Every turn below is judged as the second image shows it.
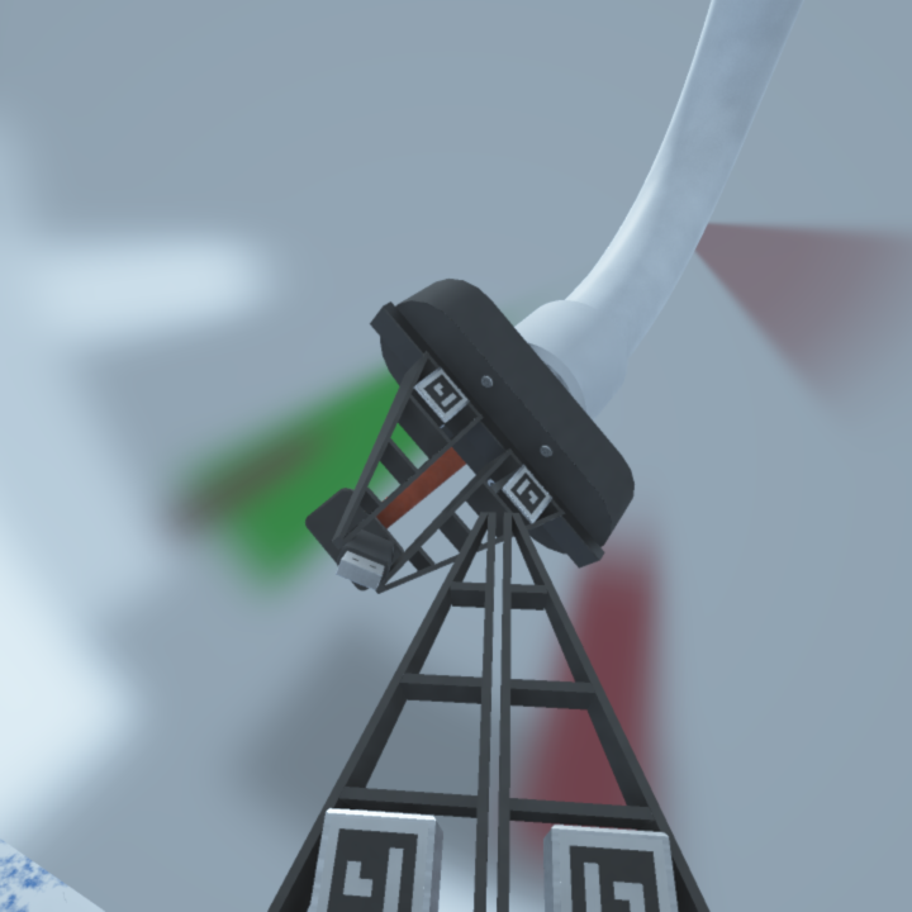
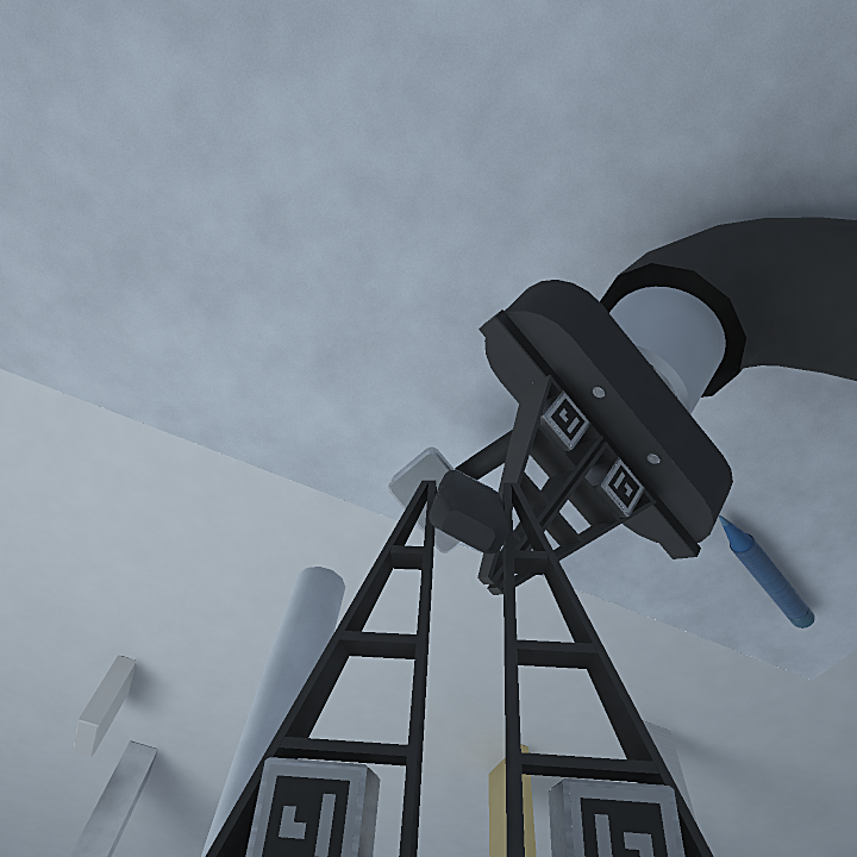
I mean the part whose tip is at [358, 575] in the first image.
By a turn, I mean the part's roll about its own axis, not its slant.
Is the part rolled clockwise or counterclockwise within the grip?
Clockwise
